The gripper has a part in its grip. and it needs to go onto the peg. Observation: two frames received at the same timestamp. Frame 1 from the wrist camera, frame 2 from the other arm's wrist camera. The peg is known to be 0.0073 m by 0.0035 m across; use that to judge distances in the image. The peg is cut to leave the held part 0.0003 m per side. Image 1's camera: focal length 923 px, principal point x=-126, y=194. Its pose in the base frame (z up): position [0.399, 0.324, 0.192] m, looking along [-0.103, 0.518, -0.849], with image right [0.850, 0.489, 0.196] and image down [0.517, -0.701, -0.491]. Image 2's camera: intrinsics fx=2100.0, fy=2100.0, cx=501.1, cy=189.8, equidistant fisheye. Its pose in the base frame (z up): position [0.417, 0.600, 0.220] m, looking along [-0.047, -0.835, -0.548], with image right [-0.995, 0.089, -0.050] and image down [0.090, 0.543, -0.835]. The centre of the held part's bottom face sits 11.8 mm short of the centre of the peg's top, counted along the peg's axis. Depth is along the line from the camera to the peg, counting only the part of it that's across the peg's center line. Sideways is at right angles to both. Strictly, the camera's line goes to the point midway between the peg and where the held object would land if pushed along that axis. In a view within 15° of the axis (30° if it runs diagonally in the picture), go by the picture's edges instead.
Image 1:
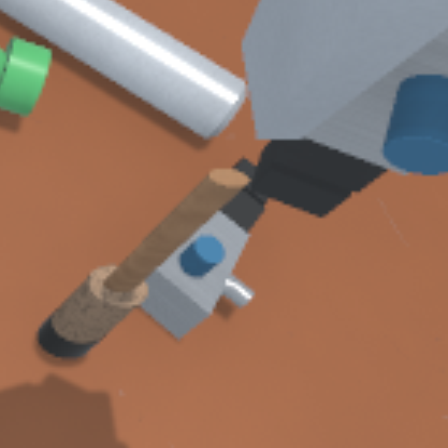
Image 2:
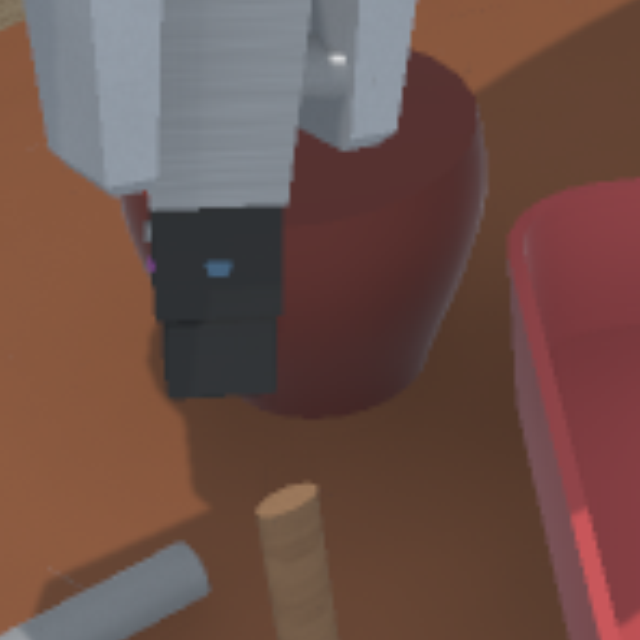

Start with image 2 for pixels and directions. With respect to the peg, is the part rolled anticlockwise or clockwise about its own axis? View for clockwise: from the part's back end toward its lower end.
Clockwise
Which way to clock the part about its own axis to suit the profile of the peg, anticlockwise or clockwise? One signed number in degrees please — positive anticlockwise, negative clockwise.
24
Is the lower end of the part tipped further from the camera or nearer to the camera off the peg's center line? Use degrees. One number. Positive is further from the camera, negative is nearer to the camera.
-12
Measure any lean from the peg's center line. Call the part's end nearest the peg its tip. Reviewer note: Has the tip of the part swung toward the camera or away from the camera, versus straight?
The tip has swung 12° toward the camera.
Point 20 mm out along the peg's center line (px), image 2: x=264, y=349
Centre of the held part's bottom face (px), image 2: x=220, y=382
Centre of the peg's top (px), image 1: x=229, y=177
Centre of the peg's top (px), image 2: x=286, y=499
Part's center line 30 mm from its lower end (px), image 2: x=213, y=106
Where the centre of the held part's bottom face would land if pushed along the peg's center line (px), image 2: x=234, y=468
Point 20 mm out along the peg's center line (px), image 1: x=300, y=108
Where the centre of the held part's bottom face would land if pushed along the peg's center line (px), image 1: x=249, y=220
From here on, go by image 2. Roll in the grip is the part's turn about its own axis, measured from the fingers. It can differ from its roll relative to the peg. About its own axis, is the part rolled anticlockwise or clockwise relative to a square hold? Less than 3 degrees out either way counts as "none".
Clockwise
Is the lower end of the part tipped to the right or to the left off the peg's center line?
Left
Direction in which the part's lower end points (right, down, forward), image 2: [-0.03, 0.94, 0.34]
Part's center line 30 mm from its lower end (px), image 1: x=396, y=88
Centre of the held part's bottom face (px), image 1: x=291, y=183
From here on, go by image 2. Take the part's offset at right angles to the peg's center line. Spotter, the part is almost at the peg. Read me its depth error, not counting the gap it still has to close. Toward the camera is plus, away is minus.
-6.4 mm
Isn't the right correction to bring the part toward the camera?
Yes
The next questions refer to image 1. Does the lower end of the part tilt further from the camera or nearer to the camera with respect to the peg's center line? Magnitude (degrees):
Further, 14 degrees
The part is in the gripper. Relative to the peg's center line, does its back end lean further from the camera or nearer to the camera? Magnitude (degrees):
Nearer, 14 degrees
